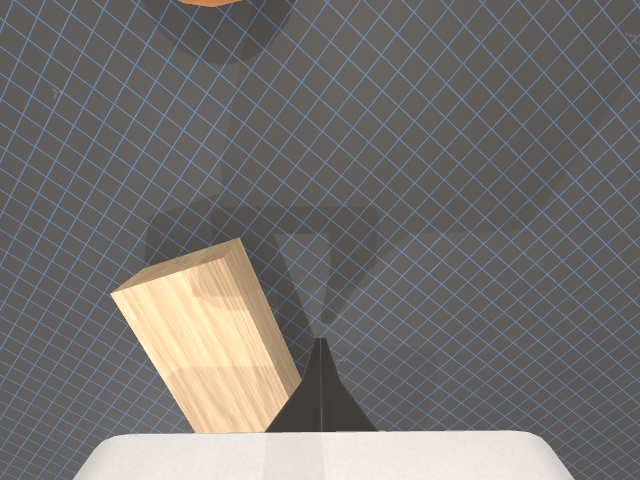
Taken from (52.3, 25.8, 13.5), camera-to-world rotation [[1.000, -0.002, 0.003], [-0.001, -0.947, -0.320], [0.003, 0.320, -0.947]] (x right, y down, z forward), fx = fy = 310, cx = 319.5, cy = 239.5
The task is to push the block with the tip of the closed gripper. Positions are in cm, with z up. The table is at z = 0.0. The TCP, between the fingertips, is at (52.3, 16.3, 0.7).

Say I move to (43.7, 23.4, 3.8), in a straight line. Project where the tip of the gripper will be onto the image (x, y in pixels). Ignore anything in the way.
(49, 213)

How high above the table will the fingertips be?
3.8 cm

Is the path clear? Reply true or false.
false

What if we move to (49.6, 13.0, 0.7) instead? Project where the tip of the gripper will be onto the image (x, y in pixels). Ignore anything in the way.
(268, 394)
